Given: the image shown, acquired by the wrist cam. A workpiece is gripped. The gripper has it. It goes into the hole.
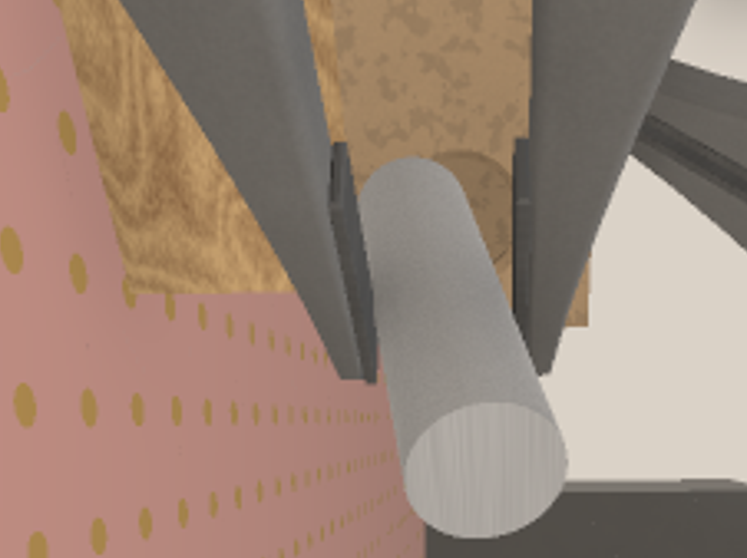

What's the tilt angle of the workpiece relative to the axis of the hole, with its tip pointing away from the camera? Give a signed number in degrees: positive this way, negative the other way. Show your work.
Tip at (412, 214)
50 mm back along its center line: (449, 345)
If it were straight, that would be at (385, 318)
The difference has a component of 16.1 px away from the camera
At about 6.44 px/mm, that's 16.1 / 6.44 = 2.5 mm
Its back end leans asin(2.5 / 50) = 3° that way, so its tip points towards the camera
Answer: -3
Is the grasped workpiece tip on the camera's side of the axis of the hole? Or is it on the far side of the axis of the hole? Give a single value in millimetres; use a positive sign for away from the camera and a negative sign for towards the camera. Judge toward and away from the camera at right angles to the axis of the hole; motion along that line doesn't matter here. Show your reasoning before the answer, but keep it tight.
Tip at (412, 214), hole at (461, 220)
Gap along the axis ≈ 16.0 mm
Pushed straight in, it lands at (418, 190)
Its miss has a component of 20.1 px towards the camera
Scale that way ≈ 5.1 px/mm
Offset = 20.1 / 5.1 = 3.9 mm
Answer: -3.9
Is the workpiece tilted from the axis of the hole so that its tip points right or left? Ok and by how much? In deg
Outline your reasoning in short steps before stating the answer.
Tip at (412, 214)
50 mm back along its center line: (449, 345)
If it were straight, that would be at (385, 318)
The difference has a component of 68.4 px right
At about 6.86 px/mm, that's 68.4 / 6.86 = 10.0 mm
Its back end leans asin(10.0 / 50) = 12° that way, so its tip points left
Answer: left, 12 degrees
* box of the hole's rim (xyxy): [404, 161, 517, 276]
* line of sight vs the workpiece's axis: 22 degrees
